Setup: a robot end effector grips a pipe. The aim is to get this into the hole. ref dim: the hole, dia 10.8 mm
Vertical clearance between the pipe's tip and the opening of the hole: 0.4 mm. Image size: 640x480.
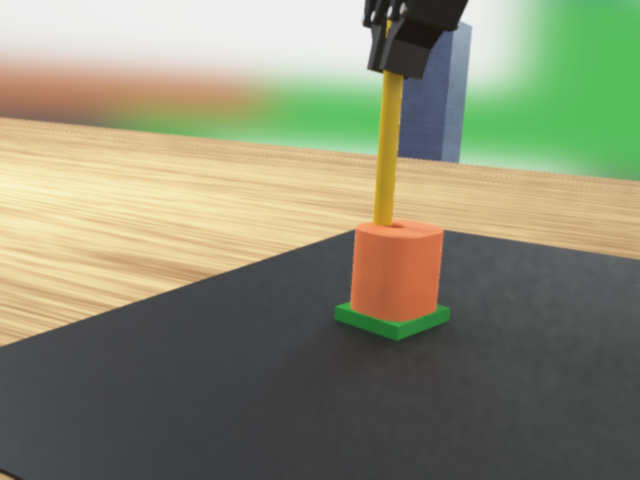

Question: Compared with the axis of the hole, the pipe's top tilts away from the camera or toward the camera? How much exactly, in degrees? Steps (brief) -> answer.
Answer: If it were straight, the pipe would be seen about 79° from end-on
It's seen about 82° from end-on
Its top leans 82 - 79 = 3° away from the camera, so its lower end points toward the camera
So: away, 3°
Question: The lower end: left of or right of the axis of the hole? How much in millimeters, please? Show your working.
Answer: Lower end at (382, 224), hole at (394, 225)
Gap along the axis ≈ 0.4 mm
Pushed straight in, it lands at (382, 224)
Its miss has a component of 12.6 px left
Scale that way ≈ 2.1 px/mm
Offset = 12.6 / 2.1 = 6.0 mm
So: left, 6.0 mm
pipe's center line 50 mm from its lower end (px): (390, 118)
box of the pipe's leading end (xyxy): [372, 222, 392, 225]
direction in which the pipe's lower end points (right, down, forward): [-0.06, 0.99, 0.16]
